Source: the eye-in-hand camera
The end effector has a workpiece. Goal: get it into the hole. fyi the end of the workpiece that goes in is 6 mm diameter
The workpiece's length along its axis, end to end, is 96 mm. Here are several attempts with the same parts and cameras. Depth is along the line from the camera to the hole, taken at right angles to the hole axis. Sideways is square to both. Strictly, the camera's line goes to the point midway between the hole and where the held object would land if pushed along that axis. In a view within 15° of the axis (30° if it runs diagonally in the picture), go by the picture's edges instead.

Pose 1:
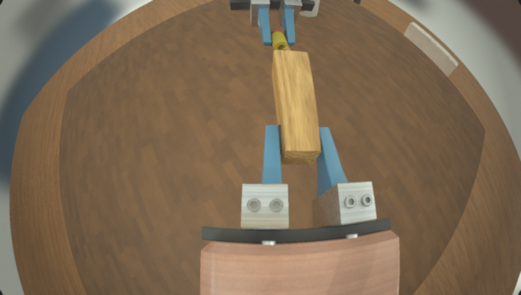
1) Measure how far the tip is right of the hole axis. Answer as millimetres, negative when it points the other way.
3.8
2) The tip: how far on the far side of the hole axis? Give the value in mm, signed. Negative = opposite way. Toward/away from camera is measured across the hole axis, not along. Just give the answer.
-4.6
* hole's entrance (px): (281, 48)

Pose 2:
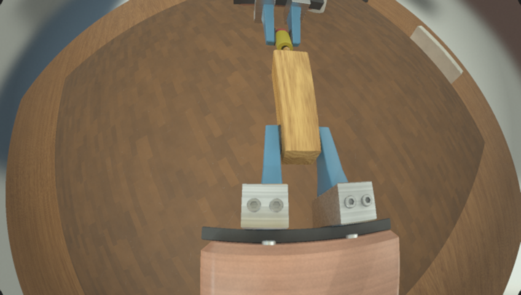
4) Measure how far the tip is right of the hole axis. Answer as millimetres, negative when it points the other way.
1.2
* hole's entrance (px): (285, 48)

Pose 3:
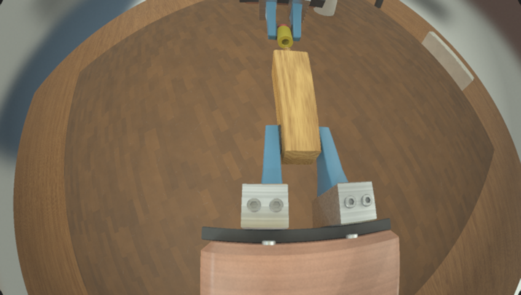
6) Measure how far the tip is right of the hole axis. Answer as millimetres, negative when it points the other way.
0.0
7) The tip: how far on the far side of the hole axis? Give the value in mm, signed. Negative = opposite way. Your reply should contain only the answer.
0.0
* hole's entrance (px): (285, 42)

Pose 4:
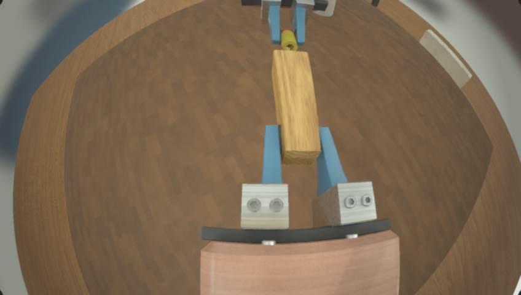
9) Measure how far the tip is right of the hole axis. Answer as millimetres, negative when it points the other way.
-3.0
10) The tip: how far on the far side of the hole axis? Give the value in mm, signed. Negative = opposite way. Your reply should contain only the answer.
-3.5
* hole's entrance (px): (289, 47)

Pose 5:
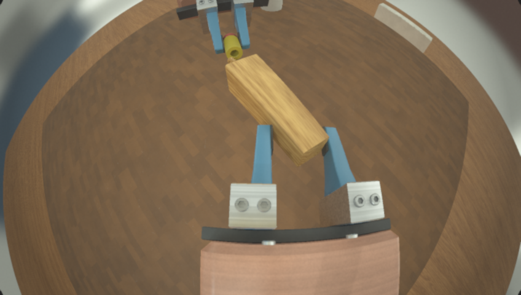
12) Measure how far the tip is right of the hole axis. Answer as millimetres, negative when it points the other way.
-4.5
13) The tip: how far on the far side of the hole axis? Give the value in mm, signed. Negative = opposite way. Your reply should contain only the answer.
2.3
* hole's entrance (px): (234, 53)

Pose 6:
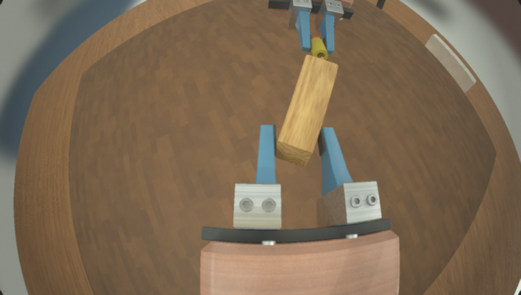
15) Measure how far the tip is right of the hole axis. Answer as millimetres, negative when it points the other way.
-0.1
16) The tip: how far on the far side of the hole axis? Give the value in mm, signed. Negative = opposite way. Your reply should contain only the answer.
-0.1
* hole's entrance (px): (320, 55)

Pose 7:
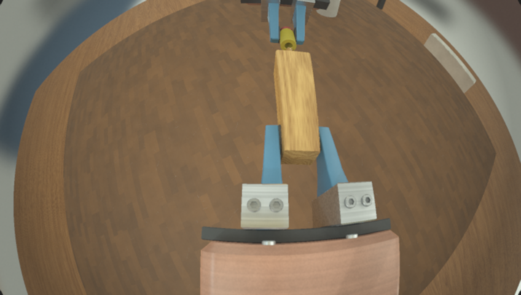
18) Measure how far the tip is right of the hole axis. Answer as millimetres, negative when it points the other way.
0.2
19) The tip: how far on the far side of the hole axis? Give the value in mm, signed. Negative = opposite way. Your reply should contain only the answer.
1.6
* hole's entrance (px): (288, 46)

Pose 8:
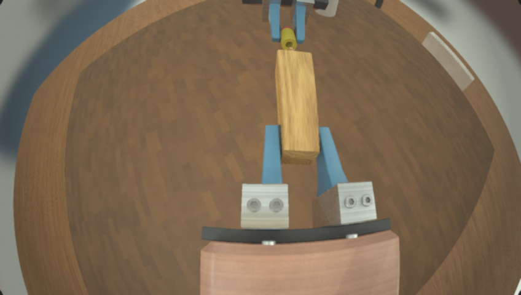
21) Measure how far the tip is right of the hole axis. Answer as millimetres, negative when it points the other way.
0.7
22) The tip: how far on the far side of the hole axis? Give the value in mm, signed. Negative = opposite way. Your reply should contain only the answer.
-1.3
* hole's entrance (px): (289, 45)
